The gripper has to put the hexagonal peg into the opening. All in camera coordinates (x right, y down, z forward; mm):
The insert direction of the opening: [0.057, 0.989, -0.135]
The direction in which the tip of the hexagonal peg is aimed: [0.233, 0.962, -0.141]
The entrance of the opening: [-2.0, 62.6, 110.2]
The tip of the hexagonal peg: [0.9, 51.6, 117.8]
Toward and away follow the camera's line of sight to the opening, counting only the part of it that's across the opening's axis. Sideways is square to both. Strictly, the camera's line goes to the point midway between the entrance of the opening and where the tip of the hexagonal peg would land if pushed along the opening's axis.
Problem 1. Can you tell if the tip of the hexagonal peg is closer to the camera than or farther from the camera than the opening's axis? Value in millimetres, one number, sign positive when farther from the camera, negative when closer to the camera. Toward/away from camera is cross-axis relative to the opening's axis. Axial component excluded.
6
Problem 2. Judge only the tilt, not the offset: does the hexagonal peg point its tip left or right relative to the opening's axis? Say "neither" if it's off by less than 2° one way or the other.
Right
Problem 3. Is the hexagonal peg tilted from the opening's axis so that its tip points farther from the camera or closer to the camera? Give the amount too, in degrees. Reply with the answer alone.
Closer, 1°
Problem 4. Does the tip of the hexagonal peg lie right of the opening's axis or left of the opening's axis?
Right
